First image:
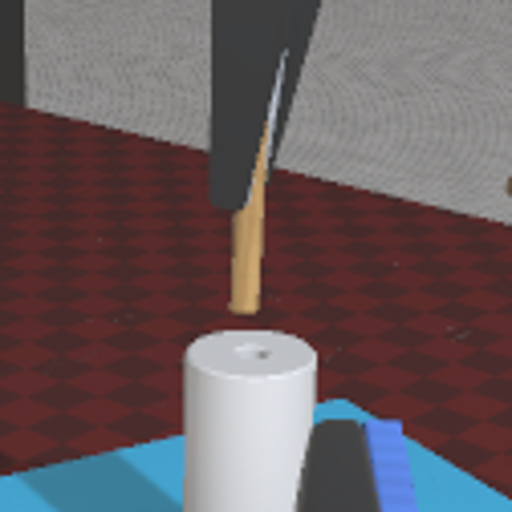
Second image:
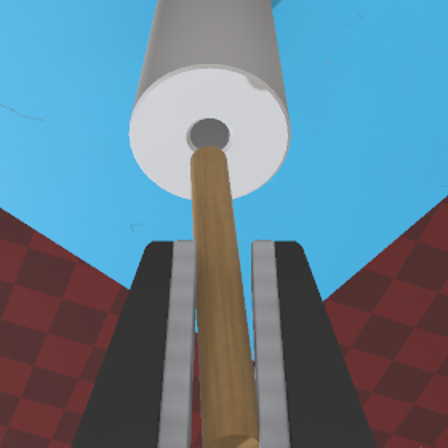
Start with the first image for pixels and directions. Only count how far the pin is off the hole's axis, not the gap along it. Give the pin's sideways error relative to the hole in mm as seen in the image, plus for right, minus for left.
-1.2 mm
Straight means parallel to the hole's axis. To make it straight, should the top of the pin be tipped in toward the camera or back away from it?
It should be tipped 4 degrees in toward the camera.
